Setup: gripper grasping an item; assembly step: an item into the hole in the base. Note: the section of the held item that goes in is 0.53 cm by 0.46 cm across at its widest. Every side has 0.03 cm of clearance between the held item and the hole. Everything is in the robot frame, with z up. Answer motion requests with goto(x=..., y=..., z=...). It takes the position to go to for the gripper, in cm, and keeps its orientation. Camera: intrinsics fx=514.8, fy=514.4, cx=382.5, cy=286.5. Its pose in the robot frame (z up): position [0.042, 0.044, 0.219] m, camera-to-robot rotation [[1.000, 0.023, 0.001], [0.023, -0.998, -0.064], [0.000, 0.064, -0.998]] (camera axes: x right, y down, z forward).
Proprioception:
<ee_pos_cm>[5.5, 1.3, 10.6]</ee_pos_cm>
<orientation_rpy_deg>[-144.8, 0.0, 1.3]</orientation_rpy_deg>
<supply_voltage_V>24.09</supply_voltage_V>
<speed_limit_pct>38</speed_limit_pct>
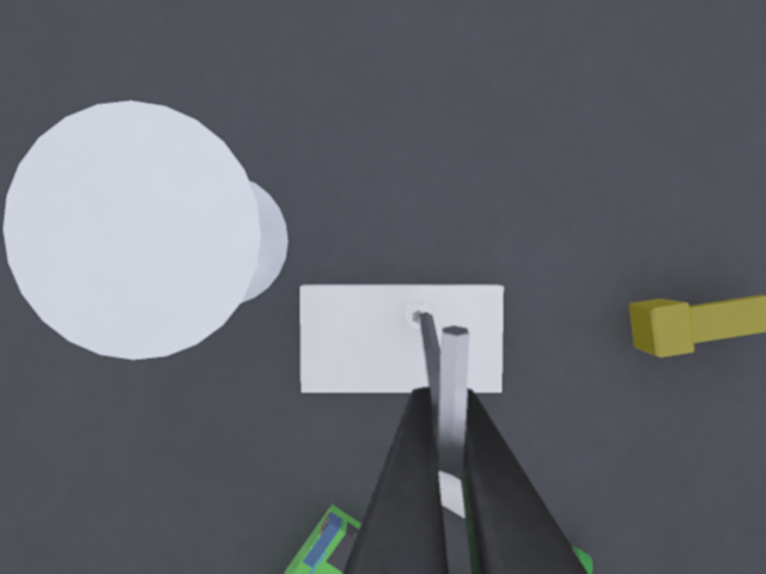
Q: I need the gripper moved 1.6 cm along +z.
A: goto(x=5.5, y=1.3, z=12.2)
